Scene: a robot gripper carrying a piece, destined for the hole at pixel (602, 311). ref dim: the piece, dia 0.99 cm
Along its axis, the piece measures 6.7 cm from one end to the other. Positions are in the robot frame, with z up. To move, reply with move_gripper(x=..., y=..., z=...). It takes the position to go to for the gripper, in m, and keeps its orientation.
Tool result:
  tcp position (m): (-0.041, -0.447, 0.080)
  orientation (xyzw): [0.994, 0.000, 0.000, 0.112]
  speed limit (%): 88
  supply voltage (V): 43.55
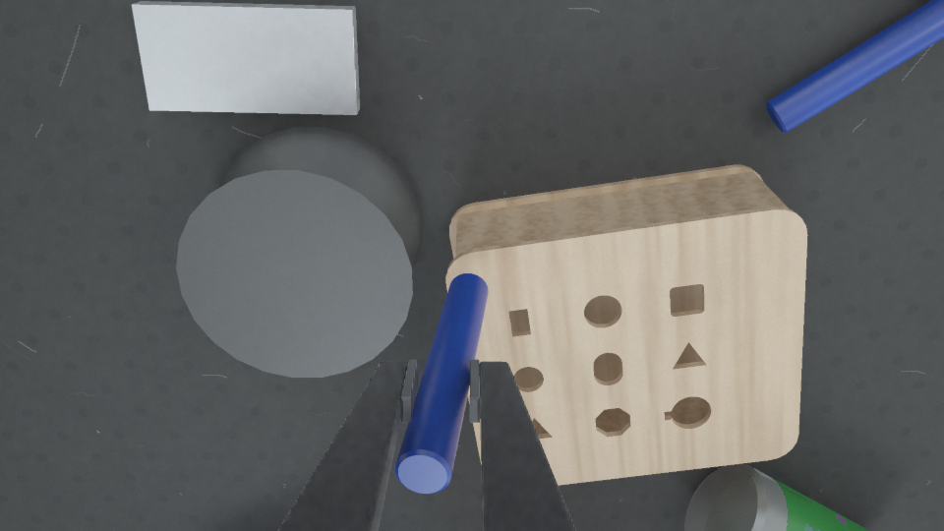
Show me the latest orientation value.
[0.994, 0.000, 0.000, 0.112]
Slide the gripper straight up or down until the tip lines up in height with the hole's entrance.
move_gripper(x=-0.041, y=-0.447, z=0.071)
